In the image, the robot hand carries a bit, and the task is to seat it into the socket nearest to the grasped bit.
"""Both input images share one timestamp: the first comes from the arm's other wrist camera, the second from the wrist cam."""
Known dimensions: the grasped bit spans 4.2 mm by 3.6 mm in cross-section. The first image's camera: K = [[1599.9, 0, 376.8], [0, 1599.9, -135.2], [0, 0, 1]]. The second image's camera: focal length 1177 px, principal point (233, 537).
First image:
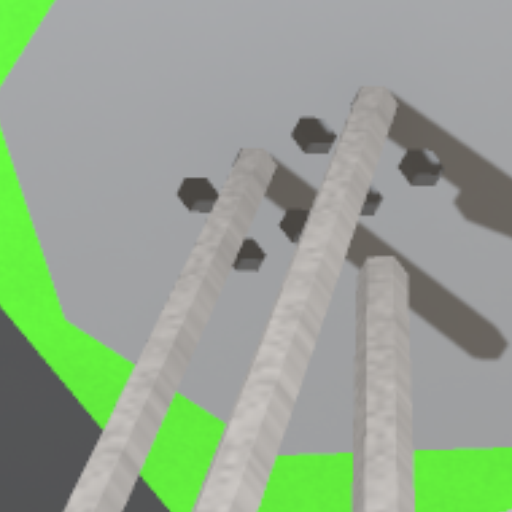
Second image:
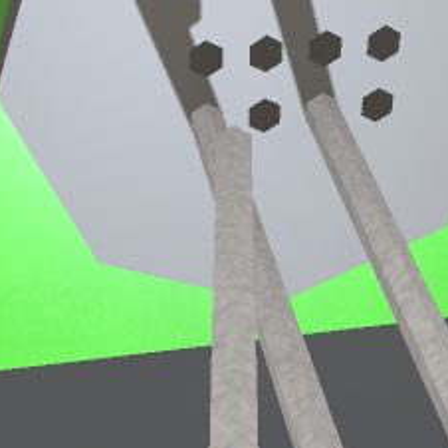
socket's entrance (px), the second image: (206, 59)
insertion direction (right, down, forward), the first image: [0.19, -0.38, 0.91]
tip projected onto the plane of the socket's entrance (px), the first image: (416, 161)
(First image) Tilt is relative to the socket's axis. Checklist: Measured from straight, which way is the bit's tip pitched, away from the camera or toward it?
The tip is pitched 6° away from the camera.
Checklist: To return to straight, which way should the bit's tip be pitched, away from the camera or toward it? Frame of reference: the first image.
The tip should be pitched 6° toward the camera.
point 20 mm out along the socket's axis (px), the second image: (239, 151)
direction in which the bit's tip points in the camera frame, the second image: [0.00, -0.71, 0.71]
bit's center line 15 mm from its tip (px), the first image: (382, 391)
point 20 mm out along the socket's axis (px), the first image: (380, 305)
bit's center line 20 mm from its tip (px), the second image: (233, 245)
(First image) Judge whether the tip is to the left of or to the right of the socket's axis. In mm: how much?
left, 1 mm
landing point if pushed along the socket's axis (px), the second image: (206, 66)
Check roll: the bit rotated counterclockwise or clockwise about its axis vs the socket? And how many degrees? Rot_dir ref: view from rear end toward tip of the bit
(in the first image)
0°
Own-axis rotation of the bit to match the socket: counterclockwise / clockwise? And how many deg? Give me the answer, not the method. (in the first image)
0°
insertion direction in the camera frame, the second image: [-0.19, -0.74, 0.65]
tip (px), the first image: (382, 273)
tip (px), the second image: (233, 143)
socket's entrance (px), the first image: (421, 167)
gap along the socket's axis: 17 mm
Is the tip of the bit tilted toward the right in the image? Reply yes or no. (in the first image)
no
